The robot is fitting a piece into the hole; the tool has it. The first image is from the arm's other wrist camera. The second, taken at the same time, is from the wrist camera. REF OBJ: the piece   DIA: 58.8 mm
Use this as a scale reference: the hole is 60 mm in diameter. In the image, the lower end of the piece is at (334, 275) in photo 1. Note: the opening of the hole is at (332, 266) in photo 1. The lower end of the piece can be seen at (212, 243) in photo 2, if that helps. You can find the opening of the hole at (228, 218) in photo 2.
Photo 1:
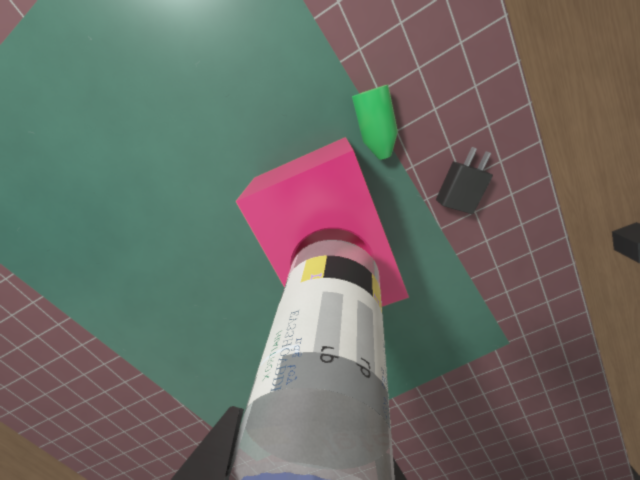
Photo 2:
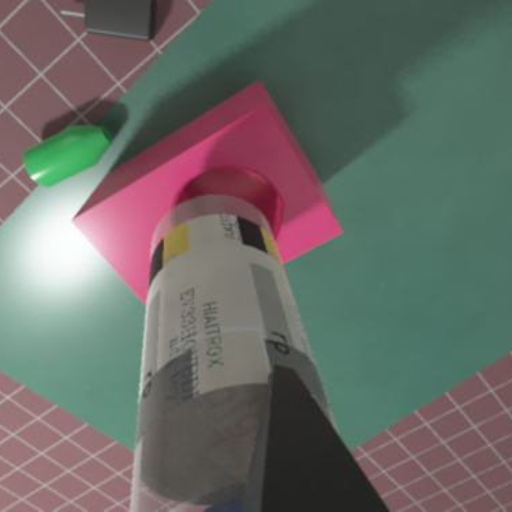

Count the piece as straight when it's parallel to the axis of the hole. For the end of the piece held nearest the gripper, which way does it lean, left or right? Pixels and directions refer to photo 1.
left
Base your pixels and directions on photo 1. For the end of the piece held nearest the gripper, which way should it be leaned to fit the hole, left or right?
right
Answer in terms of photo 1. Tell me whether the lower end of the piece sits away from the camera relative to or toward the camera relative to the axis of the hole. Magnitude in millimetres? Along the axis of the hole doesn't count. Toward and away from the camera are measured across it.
toward, 7.1 mm
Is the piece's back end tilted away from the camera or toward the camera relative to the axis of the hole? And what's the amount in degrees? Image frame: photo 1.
away, 6°
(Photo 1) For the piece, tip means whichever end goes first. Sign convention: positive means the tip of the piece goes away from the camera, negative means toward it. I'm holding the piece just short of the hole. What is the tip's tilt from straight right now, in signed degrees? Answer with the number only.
-6
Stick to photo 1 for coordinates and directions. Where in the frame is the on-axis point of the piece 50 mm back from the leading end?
(327, 333)
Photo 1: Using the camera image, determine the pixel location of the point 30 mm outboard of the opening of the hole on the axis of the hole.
(334, 288)
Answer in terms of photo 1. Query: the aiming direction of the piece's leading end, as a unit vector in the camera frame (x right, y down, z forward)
[0.11, -0.52, 0.85]
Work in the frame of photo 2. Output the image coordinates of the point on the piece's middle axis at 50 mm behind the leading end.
(222, 319)
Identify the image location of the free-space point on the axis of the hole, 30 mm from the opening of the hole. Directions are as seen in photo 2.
(226, 248)
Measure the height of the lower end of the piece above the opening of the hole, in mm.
25.1 mm
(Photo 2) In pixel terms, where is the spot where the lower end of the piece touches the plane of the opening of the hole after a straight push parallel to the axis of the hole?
(215, 220)
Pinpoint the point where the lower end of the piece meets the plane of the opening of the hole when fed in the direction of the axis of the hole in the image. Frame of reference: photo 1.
(333, 258)
